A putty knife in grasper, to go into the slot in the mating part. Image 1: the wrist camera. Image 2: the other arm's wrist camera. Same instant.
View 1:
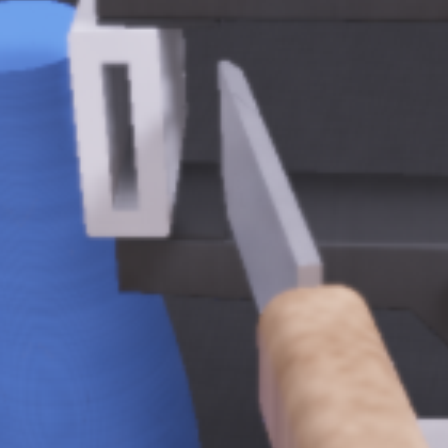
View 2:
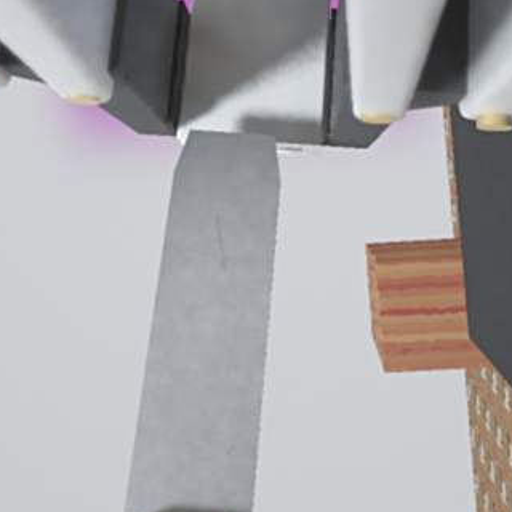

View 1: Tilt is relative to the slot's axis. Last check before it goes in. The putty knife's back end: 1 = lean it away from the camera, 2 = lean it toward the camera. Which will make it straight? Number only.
1

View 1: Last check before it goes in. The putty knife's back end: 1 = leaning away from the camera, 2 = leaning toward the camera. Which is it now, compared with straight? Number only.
2

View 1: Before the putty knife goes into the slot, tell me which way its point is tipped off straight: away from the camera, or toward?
Away

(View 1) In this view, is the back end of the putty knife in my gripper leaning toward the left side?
No

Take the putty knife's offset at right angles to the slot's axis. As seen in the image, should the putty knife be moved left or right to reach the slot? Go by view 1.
Left

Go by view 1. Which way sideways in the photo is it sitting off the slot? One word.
right

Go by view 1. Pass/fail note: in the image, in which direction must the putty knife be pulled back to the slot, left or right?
Left

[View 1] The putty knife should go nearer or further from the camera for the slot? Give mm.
Further, 5 mm.
